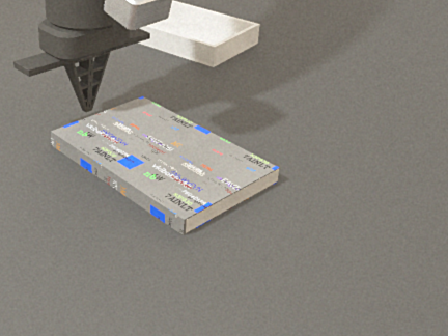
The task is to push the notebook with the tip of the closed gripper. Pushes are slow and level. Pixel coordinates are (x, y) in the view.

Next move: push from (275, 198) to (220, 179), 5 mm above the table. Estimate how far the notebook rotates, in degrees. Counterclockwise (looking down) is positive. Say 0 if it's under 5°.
0
